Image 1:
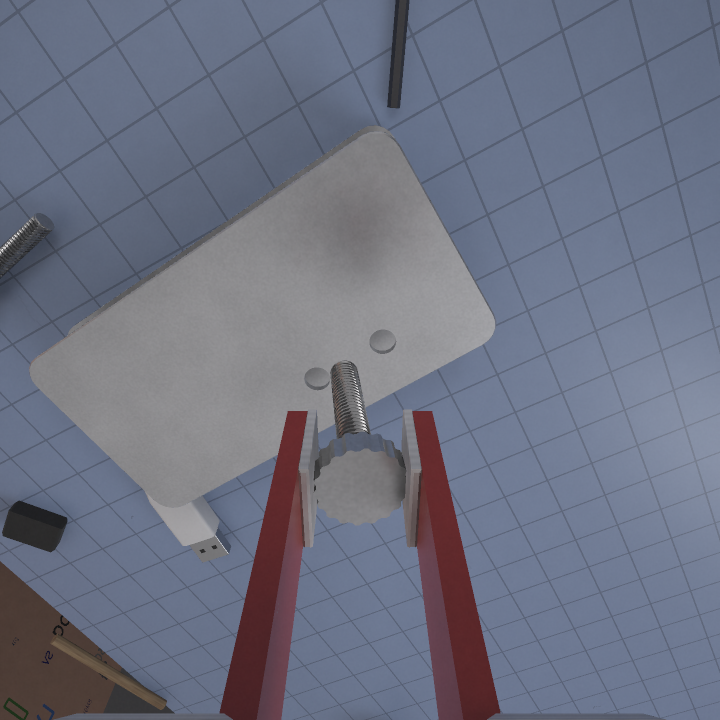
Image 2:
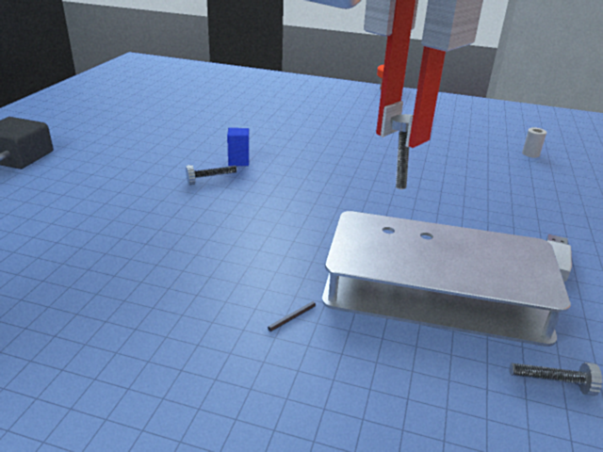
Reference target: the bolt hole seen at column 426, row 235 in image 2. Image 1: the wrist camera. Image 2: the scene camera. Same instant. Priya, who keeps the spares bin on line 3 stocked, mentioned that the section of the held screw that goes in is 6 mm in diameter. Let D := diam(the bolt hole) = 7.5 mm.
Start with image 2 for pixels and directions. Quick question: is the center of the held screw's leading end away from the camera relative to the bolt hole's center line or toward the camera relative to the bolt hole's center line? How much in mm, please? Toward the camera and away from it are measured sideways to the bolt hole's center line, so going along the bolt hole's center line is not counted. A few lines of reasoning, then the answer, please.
Image 2: tip at (401, 187), bolt hole at (426, 235)
Image 1: tip at (344, 372), bolt hole at (317, 379)
Let g be the gap along the axis, d the offset away from image 2's camera, and s the offset to the right in image 2
s ≈ -18.1 mm
In image 2 it looks 22.4 mm out along the axis: 0.85 g + 0.53 d + 0.02 s = 22.4
In image 1 it looks 5.4 mm across the axis (right is positive): 0.63 d - 0.78 s = 5.4
Solving: g = 35.4 mm, d = -13.8 mm
Answer: Toward, 13.8 mm
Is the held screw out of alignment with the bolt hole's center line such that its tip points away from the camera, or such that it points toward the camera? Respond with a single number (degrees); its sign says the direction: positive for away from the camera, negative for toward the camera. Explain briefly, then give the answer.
Tip at (401, 187)
30 mm back along its center line: (404, 132)
If it were straight, that would be at (409, 133)
The difference has a component of 1.0 px away from the camera
At about 0.76 px/mm, that's 1.0 / 0.76 = 1.3 mm
Its rear end leans asin(1.3 / 30) = 2° that way, so its tip points toward the camera
Answer: -2
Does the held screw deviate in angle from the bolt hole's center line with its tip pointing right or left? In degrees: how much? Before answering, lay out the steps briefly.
Tip at (401, 187)
30 mm back along its center line: (404, 132)
If it were straight, that would be at (409, 133)
The difference has a component of 5.3 px left
At about 2.05 px/mm, that's 5.3 / 2.05 = 2.6 mm
Its rear end leans asin(2.6 / 30) = 5° that way, so its tip points right
Answer: Right, 5°
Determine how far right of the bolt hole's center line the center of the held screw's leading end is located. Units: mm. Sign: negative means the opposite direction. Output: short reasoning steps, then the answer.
Tip at (401, 187), bolt hole at (426, 235)
Gap along the axis ≈ 35.3 mm
Pushed straight in, it lands at (392, 243)
Its miss has a component of 32.6 px left
Scale that way ≈ 1.8 px/mm
Offset = 32.6 / 1.8 = 18.1 mm
Answer: -18.1
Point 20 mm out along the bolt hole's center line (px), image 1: (311, 417)
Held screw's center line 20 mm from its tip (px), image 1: (352, 424)
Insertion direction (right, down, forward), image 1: [0.00, -0.45, 0.89]
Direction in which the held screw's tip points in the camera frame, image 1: [-0.10, -0.44, 0.89]
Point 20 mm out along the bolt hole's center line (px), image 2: (432, 205)
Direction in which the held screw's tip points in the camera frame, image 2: [0.03, 0.88, 0.48]
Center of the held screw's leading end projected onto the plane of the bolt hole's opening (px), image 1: (347, 310)
